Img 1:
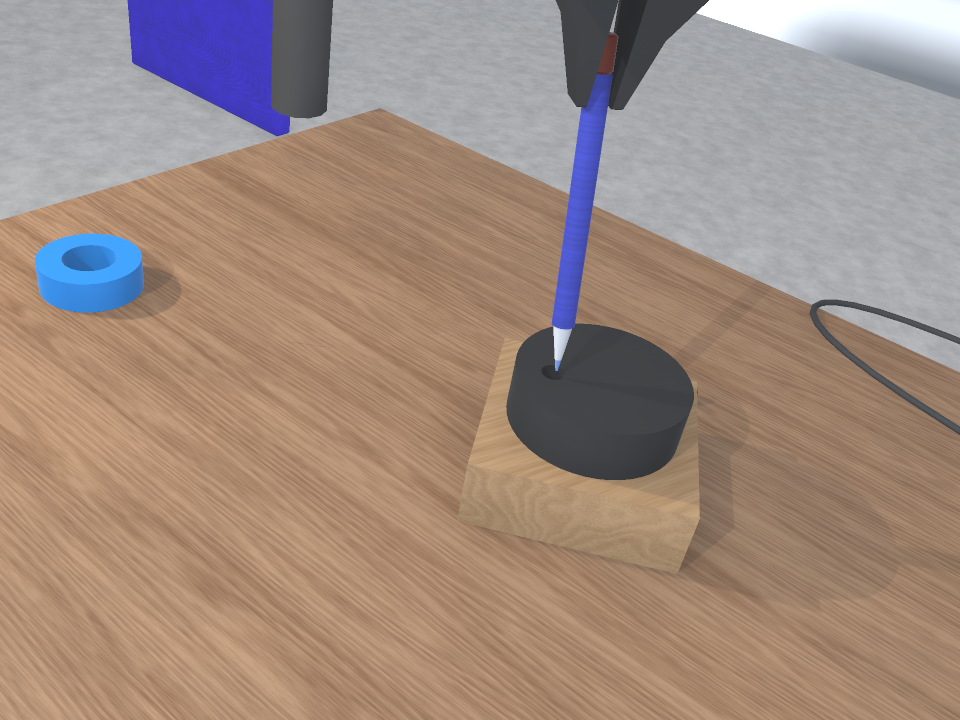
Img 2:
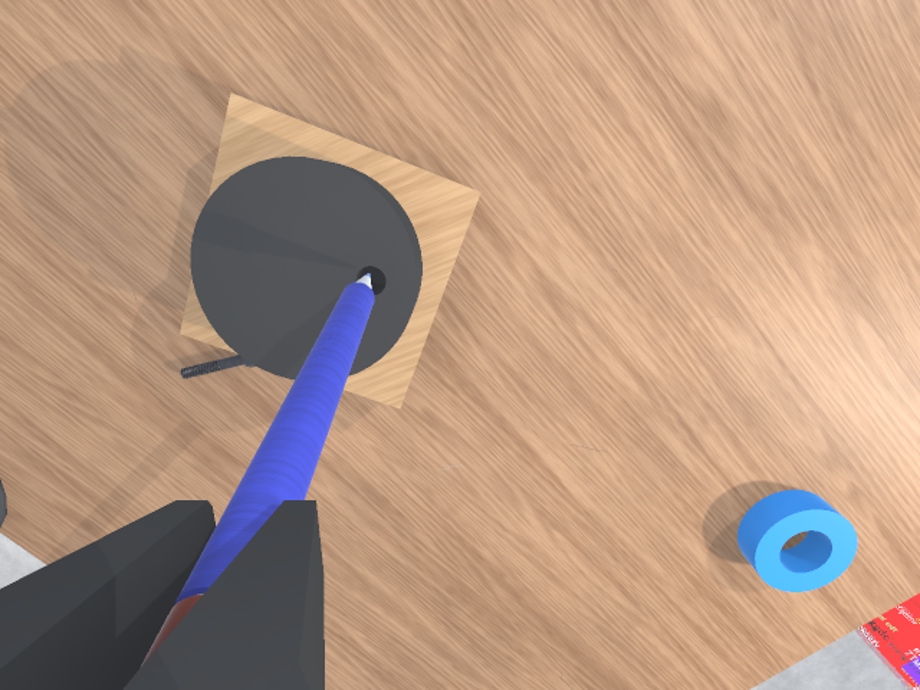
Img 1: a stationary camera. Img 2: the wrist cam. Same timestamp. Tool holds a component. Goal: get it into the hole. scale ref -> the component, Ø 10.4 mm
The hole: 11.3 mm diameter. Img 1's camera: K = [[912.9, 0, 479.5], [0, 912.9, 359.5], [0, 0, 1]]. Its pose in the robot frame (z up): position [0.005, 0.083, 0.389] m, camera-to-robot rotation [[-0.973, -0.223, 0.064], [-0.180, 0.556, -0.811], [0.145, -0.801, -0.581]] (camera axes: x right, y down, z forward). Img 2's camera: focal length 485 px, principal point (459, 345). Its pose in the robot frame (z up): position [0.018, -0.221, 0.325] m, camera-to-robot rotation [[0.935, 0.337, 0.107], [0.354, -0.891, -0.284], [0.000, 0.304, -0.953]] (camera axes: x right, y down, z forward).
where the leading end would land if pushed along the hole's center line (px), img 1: (555, 376)
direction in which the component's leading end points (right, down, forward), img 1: [-0.09, 0.88, 0.46]

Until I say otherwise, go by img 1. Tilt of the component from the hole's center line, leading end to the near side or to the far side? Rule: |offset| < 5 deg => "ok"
near side

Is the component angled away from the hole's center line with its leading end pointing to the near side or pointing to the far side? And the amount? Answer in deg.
7.6 deg to the near side

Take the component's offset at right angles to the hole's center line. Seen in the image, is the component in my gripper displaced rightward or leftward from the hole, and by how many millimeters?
Rightward, 1.2 mm
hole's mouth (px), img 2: (370, 281)
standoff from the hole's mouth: 3.5 mm
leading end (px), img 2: (368, 274)
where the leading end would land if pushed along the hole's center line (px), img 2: (370, 273)

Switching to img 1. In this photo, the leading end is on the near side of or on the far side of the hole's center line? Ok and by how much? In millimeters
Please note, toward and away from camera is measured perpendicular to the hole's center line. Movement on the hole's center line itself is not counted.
2.8 mm to the near side

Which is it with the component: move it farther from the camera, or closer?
Move it farther from the camera, 2.8 mm.
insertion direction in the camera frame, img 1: [-0.15, 0.80, 0.58]
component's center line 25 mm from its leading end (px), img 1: (563, 321)

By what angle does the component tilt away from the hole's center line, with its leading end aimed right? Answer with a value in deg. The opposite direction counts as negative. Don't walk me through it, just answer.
4.8

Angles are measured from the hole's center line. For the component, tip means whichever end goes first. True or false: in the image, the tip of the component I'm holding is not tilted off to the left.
True
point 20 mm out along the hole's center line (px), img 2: (360, 291)
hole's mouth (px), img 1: (553, 372)
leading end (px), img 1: (556, 370)
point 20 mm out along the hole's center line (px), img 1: (561, 337)
